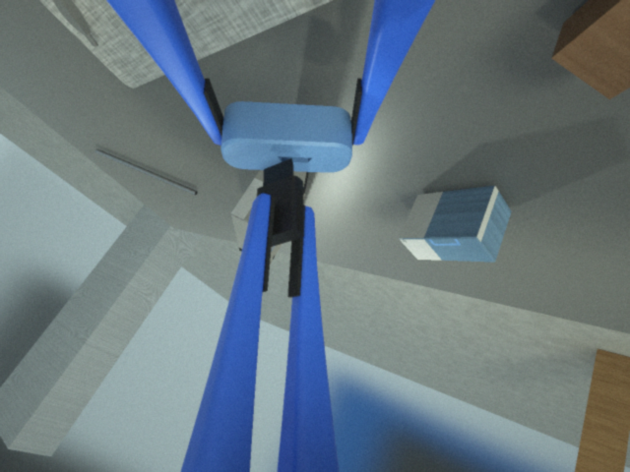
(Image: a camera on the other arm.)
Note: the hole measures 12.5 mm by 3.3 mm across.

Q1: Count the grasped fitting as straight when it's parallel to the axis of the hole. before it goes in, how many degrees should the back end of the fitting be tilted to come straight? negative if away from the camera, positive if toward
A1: -6°
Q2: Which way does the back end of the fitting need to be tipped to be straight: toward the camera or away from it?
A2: The back end needs to be tipped away from the camera.
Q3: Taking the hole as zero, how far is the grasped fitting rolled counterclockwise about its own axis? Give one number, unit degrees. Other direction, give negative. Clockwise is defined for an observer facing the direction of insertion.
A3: 35
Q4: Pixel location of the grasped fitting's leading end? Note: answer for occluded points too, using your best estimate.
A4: x=280, y=165
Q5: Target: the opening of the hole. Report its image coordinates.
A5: x=294, y=159
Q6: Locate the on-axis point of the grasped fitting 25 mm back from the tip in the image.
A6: x=279, y=228
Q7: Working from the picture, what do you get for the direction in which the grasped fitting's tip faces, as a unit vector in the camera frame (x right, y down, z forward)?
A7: [-0.03, -0.89, 0.45]
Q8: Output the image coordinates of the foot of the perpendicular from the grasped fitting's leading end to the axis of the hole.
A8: x=294, y=166
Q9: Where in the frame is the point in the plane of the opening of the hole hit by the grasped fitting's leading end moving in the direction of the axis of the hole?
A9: x=280, y=159
